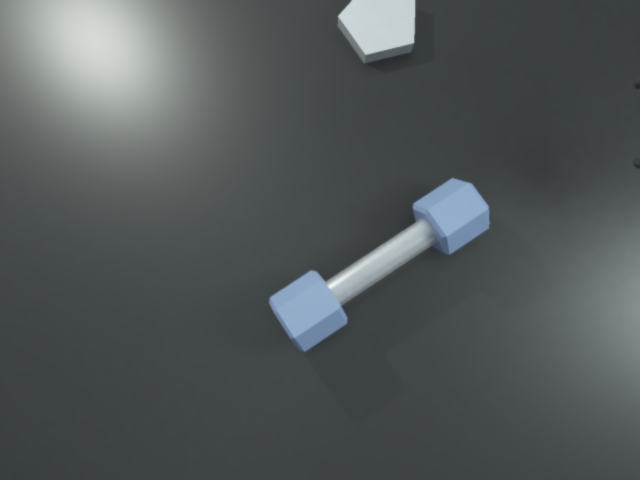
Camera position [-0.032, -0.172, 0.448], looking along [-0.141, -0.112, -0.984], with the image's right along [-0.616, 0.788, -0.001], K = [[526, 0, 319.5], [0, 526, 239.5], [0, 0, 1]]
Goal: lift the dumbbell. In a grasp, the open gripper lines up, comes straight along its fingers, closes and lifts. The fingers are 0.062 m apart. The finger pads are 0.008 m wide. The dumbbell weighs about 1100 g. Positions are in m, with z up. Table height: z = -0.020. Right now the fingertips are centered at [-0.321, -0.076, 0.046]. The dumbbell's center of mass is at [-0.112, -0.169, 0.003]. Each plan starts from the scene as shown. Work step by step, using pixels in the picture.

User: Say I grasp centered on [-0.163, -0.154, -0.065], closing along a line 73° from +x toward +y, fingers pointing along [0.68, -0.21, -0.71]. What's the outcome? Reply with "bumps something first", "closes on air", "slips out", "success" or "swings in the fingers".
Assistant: Open fingertips: [397, 216] and [435, 266]
Their height above the table: -0.045 m
Way in: a finger hits the table at [446, 175].
Answer: bumps something first

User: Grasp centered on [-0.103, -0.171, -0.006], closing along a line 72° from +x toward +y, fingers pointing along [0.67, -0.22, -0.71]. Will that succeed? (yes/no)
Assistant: Open fingertips: [351, 241] and [392, 301]
Their height above the table: 0.014 m
Way in: clear.
The fingers overlap it by 0.033 m from their tips.
Width at the pads: 0.023 m
Once gripped, the pads press on it head-on.
Weight: about 1100 g
Center of mass: [380, 262]
The pads can hold that.
Answer: yes

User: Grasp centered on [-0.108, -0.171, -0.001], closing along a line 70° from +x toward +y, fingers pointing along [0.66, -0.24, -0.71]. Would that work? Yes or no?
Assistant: Open fingertips: [355, 235] and [395, 295]
Their height above the table: 0.019 m
Way in: clear.
The fingers overlap it by 0.026 m from their tips.
Width at the pads: 0.023 m
Once gripped, the pads press on it head-on.
Weight: about 1100 g
Center of mass: [380, 262]
The pads can hold that.
Answer: Yes

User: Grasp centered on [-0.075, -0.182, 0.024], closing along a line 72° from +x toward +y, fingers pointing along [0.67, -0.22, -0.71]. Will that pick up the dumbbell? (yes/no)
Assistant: Open fingertips: [322, 253] and [365, 317]
Their height above the table: 0.044 m
Way in: clear.
Between the pads: nothing. They close 0.008 m to the side of it.
Answer: no

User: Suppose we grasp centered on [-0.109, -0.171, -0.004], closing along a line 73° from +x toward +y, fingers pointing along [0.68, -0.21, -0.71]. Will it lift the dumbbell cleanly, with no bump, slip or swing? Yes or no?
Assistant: Open fingertips: [355, 236] and [397, 294]
Their height above the table: 0.016 m
Way in: clear.
The fingers overlap it by 0.031 m from their tips.
Width at the pads: 0.023 m
Once gripped, the pads press on it head-on.
Weight: about 1100 g
Center of mass: [380, 262]
The pads can hold that.
Answer: Yes
